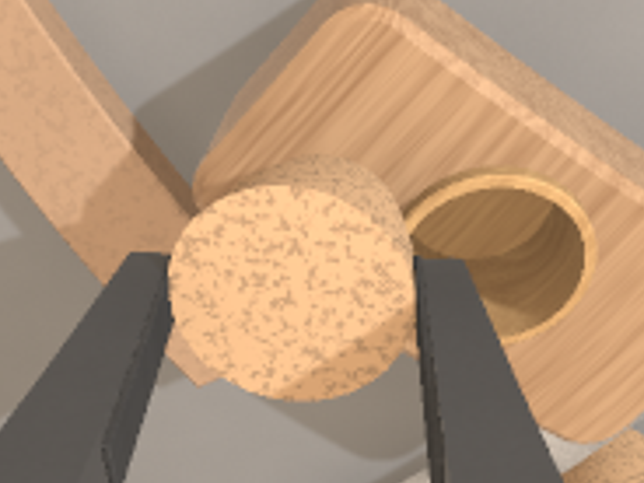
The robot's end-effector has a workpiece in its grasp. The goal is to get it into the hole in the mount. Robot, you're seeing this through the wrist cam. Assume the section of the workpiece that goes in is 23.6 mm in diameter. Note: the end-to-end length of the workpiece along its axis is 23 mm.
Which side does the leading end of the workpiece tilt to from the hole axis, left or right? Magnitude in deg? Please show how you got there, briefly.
Leading end at (322, 227)
20 mm back along its center line: (294, 287)
If it were straight, that would be at (308, 312)
The difference has a component of 13.1 px left
At about 9.73 px/mm, that's 13.1 / 9.73 = 1.3 mm
Its back end leans asin(1.3 / 20) = 4° that way, so its leading end points right
Final answer: Right, 4°

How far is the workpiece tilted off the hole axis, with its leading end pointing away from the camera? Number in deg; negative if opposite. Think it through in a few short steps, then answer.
Leading end at (322, 227)
20 mm back along its center line: (294, 287)
If it were straight, that would be at (308, 312)
The difference has a component of 23.8 px towards the camera
At about 7.71 px/mm, that's 23.8 / 7.71 = 3.1 mm
Its back end leans asin(3.1 / 20) = 9° that way, so its leading end points away from the camera
Final answer: +9

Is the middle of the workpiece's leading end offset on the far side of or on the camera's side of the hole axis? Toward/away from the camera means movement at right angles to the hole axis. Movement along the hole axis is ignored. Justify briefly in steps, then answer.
Leading end at (322, 227), hole at (493, 267)
Gap along the axis ≈ 1.8 mm
Pushed straight in, it lands at (323, 221)
Its miss has a component of 53.5 px towards the camera
Scale that way ≈ 6.55 px/mm
Offset = 53.5 / 6.55 = 8.2 mm
Final answer: Camera's side

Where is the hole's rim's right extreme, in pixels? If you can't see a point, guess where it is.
(585, 257)

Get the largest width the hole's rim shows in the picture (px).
187 px

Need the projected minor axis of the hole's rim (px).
149 px

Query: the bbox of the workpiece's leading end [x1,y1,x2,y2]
[244, 154, 402, 296]

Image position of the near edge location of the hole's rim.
(492, 187)

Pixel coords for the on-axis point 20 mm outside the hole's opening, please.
(511, 353)

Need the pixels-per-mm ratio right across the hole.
7.8
